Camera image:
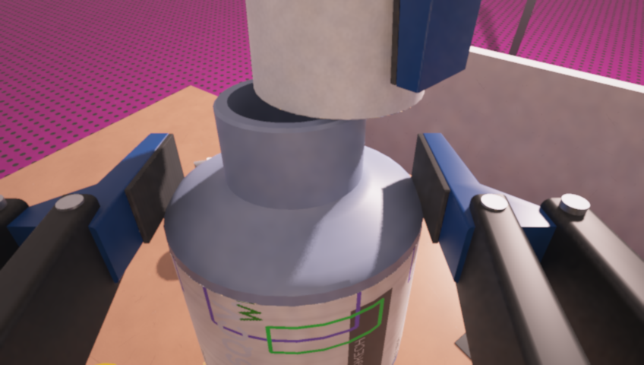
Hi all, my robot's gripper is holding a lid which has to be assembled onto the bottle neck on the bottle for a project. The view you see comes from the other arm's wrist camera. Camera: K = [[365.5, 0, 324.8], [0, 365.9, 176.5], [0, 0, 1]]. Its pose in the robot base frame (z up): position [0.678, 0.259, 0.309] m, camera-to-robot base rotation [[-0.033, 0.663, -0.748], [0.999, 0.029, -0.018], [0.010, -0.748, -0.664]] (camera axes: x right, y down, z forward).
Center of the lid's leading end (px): (338, 83)
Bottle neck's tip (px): (290, 96)
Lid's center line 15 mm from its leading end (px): (341, 19)
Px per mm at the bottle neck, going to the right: 4.3
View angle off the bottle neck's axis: 70°
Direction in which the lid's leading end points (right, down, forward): [-0.02, 0.82, 0.57]
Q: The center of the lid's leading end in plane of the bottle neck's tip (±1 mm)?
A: Yes
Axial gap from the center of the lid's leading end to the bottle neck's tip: 0.8 mm
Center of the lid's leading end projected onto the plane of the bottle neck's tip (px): (338, 87)
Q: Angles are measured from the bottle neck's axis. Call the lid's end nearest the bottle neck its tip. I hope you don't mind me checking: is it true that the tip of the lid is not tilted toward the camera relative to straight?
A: Yes
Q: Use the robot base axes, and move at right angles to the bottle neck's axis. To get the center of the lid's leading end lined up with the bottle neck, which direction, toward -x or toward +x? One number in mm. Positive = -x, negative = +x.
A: -6.9
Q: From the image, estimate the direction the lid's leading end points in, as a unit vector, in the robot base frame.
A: [0.13, -0.01, -0.99]
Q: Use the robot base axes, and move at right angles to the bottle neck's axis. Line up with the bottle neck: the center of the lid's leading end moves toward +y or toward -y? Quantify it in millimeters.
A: -y, 11.2 mm
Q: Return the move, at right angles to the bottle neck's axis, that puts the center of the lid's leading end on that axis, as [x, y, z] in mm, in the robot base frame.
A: [6.9, -11.2, 0.9]
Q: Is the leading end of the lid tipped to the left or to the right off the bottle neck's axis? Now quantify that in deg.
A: Left, 1°
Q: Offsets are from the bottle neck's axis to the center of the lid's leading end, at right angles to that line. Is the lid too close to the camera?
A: No.
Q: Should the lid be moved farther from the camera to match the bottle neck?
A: No
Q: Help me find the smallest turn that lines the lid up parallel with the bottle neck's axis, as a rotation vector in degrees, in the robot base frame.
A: [1, -1, 0]
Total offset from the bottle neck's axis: 13.1 mm
